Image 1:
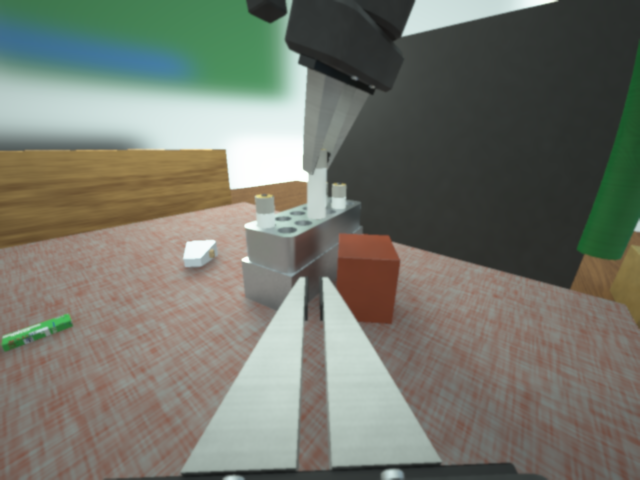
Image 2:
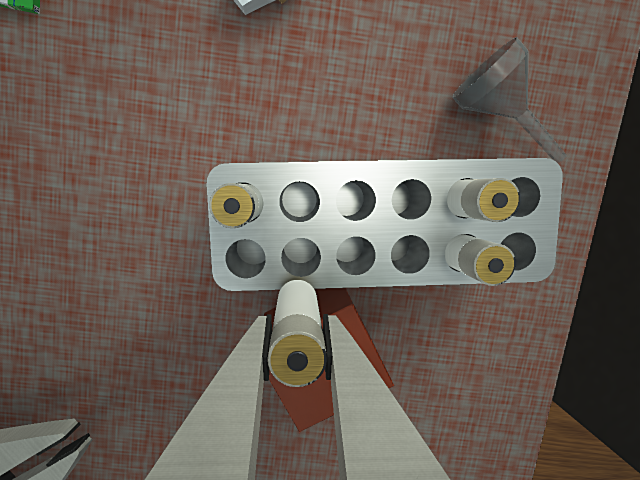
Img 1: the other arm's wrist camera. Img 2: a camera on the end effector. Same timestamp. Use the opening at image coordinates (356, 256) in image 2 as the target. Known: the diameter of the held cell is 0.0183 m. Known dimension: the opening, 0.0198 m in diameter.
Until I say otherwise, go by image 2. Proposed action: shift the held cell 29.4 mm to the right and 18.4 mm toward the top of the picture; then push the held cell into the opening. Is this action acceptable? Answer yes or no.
Yes. It's already straight, so go ahead.
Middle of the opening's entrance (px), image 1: (316, 216)
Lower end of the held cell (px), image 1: (316, 216)
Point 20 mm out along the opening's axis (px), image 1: (317, 199)
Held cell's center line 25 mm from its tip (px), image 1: (316, 192)
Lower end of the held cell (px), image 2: (297, 298)
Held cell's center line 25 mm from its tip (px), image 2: (297, 315)
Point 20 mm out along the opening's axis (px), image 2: (362, 263)
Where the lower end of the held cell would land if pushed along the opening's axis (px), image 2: (297, 292)
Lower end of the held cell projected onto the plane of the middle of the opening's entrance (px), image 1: (316, 226)
